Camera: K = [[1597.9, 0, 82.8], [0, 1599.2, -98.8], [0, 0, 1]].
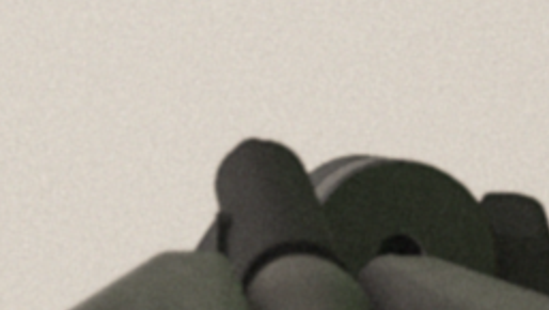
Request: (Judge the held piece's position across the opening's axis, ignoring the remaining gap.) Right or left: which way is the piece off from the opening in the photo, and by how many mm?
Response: Left, 14.7 mm
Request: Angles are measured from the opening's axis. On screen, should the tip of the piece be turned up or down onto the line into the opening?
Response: down
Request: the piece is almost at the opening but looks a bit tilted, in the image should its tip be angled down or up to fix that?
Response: its tip should be angled down.
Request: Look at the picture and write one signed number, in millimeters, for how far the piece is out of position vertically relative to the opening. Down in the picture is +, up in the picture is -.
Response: -9.5 mm
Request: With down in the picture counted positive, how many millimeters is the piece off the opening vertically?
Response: -9.5 mm
